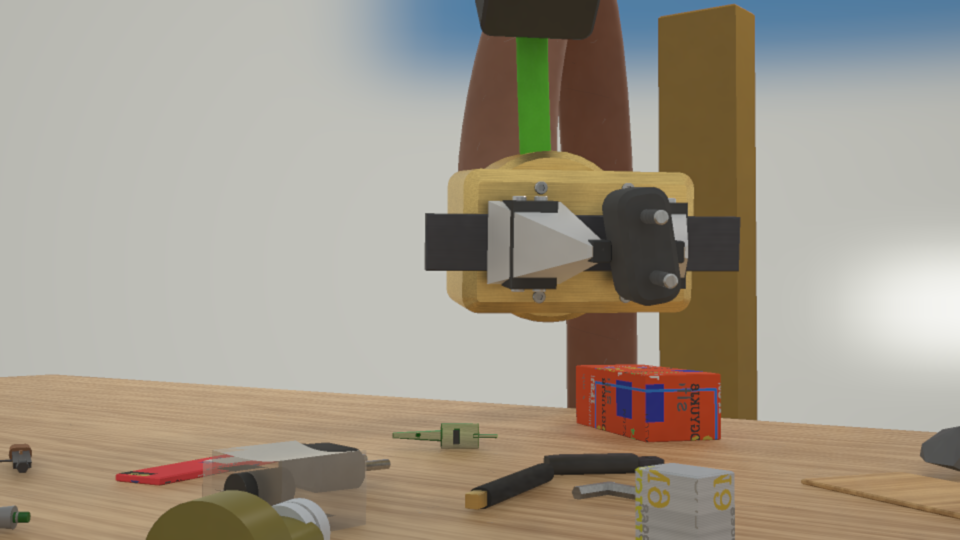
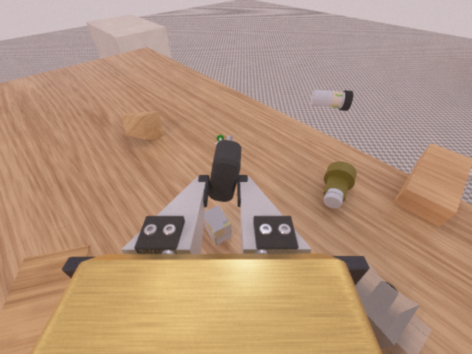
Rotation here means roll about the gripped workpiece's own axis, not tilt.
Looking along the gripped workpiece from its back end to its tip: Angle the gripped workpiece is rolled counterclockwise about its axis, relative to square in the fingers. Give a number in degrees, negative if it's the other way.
-10
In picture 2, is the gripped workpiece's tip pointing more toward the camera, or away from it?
Away
